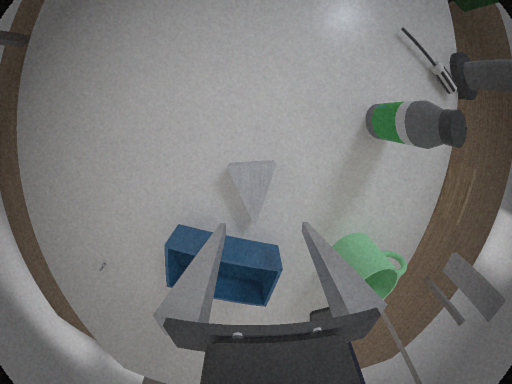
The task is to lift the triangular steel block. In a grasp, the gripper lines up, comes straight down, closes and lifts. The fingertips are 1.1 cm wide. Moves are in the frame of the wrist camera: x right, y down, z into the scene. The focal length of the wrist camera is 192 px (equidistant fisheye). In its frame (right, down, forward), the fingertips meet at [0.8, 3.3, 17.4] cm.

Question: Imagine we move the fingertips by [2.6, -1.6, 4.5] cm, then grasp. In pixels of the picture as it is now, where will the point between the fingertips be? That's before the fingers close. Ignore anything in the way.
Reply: [284, 206]

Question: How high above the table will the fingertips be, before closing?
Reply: 0.8 cm

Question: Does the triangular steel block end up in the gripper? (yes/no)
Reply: no

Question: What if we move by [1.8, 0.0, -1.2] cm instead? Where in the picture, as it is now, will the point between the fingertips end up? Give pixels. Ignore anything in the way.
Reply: [286, 229]

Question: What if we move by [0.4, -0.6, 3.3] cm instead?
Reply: [266, 216]

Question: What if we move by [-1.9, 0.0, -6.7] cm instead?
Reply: [235, 248]

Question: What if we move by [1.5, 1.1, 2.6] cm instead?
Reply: [277, 233]
